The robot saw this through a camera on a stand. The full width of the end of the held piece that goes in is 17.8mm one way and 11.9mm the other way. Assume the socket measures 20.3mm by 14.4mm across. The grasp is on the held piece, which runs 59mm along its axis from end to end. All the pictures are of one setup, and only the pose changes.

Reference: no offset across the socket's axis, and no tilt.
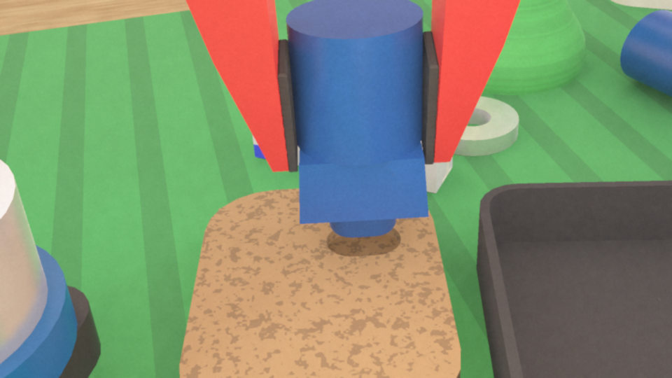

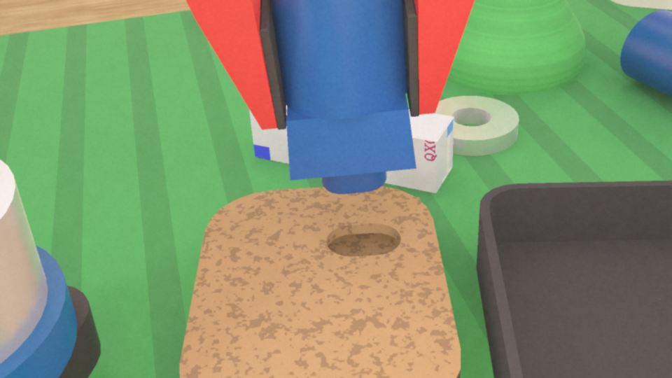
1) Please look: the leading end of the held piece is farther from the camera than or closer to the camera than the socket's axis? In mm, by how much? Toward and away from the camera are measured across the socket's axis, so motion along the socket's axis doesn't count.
9.5 mm farther

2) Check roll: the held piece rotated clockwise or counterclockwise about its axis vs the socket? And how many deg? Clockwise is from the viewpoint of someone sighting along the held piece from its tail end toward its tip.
0°
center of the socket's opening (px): (363,239)

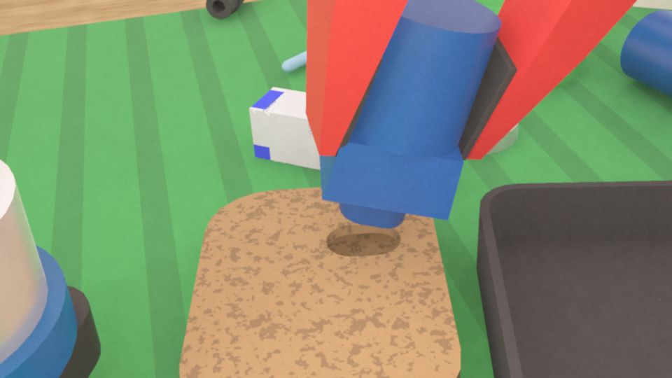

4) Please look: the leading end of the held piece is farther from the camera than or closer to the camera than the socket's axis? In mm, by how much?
0.6 mm closer

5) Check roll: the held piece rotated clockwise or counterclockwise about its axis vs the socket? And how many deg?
2° counterclockwise
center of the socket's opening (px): (363,239)

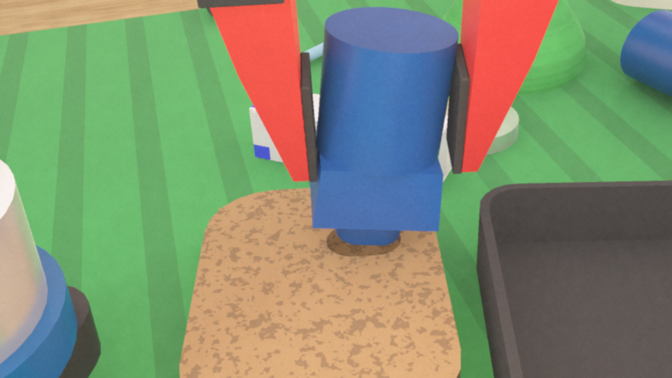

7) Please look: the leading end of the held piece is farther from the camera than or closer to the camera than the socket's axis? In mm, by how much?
1.4 mm farther

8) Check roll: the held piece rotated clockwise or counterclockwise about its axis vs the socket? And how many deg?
2° counterclockwise
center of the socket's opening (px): (363,239)

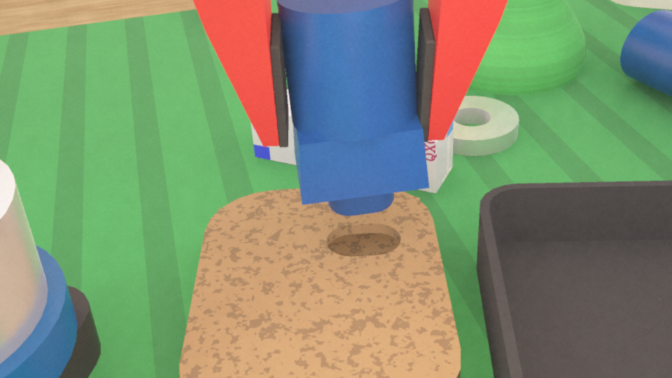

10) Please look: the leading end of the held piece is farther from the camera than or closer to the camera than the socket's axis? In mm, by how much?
3.6 mm farther

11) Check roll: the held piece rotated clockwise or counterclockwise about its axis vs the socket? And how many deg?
5° counterclockwise
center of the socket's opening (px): (363,239)

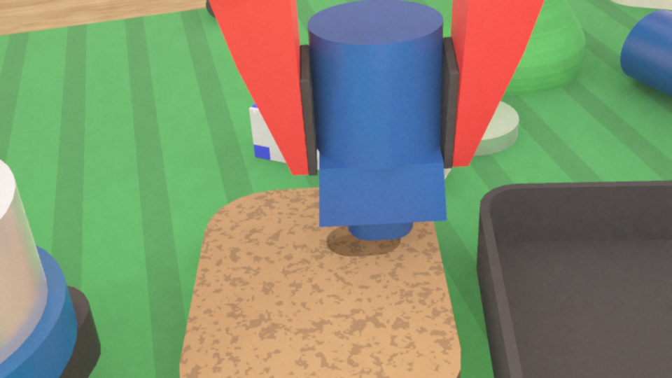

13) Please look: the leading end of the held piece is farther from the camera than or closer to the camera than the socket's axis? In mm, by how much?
1.2 mm farther

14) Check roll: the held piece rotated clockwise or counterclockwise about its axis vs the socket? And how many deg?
0°
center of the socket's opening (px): (363,239)

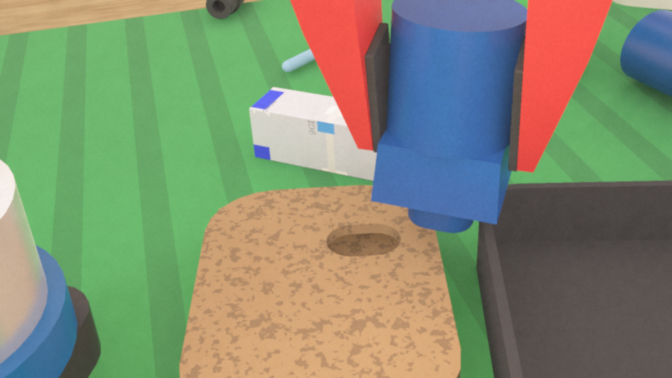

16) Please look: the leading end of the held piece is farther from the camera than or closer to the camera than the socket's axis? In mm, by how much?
2.7 mm farther

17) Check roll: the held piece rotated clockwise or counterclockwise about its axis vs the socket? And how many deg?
20° clockwise
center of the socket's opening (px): (363,239)

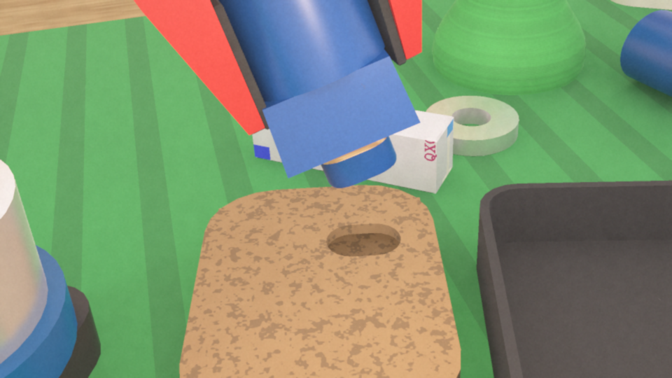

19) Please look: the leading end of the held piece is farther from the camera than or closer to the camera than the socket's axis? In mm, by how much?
10.1 mm closer

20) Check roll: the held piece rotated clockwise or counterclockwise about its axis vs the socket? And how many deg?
7° counterclockwise
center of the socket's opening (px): (363,239)
